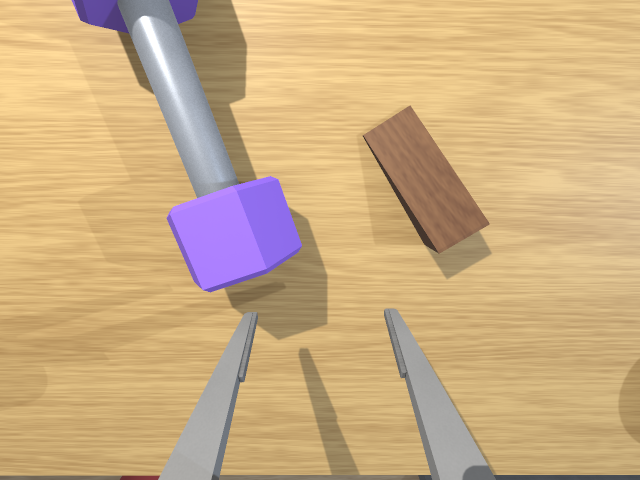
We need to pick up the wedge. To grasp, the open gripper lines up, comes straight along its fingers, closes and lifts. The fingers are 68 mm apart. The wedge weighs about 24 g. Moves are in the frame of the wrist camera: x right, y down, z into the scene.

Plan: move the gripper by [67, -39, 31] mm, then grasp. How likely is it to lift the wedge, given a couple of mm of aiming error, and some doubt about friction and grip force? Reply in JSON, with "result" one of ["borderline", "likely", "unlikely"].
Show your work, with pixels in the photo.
Open fingertips: [372, 242] and [479, 239]
Their height above the table: 11 mm
Way in: clear.
The fingers overlap it by 16 mm from their tips.
They meet a corner or a slope.
That's too steep for friction to hold.
Answer: {"result": "unlikely"}

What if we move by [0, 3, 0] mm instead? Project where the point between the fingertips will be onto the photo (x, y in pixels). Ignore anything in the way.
[320, 319]

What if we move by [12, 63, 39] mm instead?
[338, 393]

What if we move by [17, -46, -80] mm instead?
[380, 215]

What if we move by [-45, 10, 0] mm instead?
[237, 331]
